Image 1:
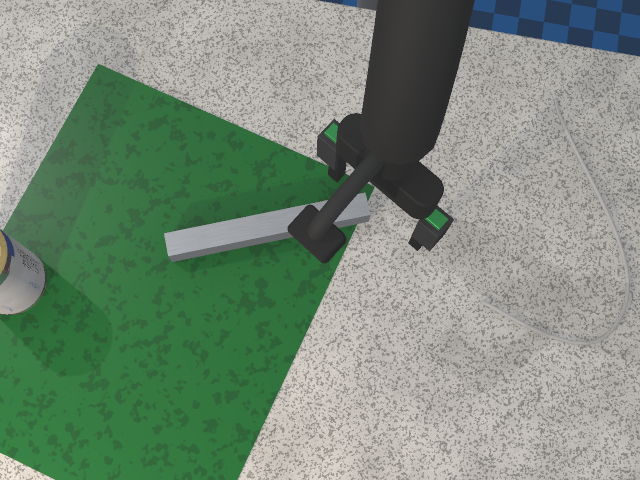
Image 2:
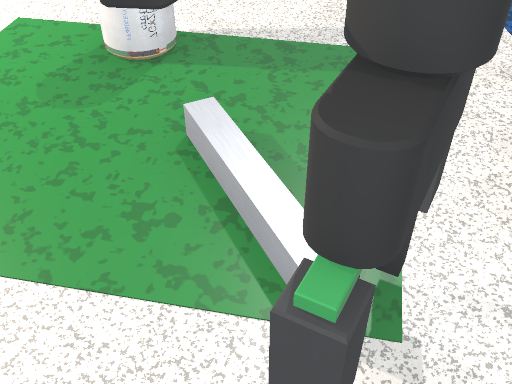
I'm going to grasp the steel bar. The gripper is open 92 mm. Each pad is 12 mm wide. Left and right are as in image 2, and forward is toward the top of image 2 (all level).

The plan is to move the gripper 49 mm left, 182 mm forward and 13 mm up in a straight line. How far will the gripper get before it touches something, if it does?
About 133 mm
